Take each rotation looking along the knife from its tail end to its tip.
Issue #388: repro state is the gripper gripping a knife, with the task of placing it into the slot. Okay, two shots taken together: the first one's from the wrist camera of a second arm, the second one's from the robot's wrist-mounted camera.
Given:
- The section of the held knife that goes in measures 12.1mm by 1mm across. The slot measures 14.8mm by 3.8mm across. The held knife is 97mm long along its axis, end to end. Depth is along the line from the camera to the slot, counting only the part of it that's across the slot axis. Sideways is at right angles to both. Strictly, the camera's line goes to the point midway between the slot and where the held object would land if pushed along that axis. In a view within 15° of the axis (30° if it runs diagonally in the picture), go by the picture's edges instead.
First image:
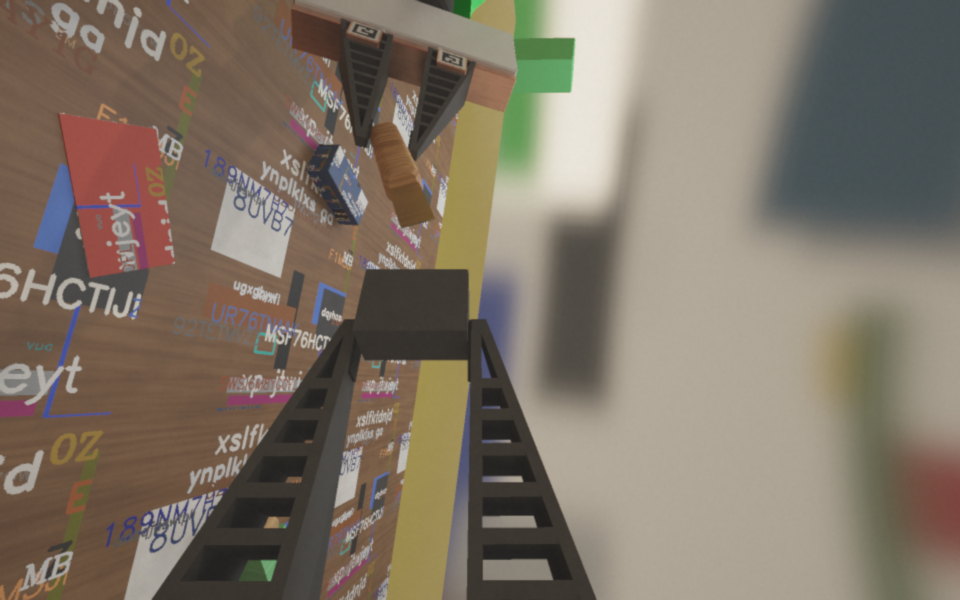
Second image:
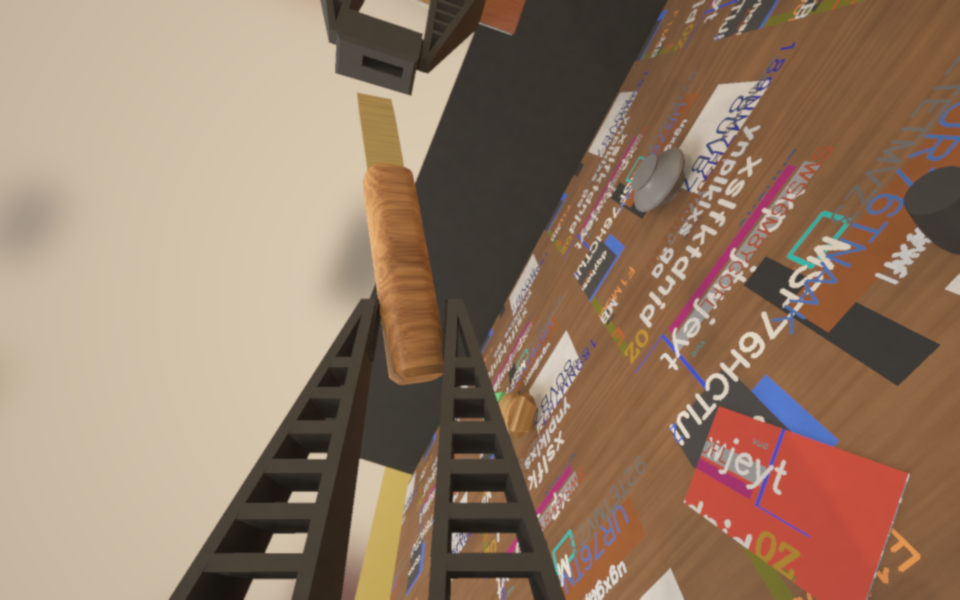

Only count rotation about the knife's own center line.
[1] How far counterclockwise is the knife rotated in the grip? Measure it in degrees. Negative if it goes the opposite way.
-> -25
